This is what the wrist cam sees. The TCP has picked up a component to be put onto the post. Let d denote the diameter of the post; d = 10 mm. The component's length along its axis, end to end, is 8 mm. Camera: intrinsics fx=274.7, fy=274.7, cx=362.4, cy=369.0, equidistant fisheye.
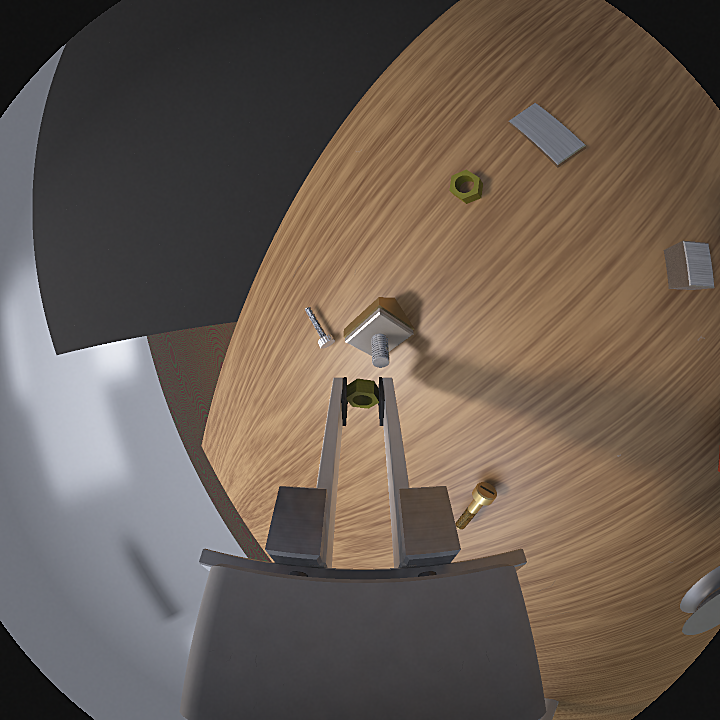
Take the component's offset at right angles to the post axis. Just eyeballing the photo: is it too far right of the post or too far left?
It's too far left.
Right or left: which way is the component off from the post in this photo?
It's off to the left.
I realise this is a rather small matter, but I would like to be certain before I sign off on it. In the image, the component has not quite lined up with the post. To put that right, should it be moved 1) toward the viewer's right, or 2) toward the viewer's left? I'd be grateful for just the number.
1
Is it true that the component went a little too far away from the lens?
Yes
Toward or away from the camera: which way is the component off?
Away from the camera
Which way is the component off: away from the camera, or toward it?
away
